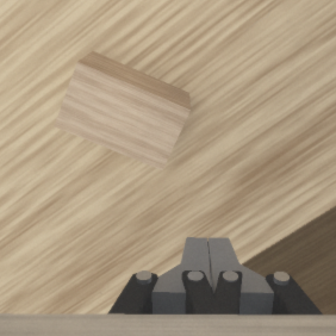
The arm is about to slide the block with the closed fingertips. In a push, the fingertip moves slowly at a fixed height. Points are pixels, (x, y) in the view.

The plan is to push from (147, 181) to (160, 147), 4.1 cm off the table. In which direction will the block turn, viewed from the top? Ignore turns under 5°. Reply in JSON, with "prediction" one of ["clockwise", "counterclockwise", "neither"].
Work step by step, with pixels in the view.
In the view, it goes mostly up.
The center of mass is at (126, 108). Projected to the push's height, it's at (124, 113).
The push's line passes right of the center of mass.
Pushing up, right of the center of mass, turns it counterclockwise.
Answer: {"prediction": "counterclockwise"}
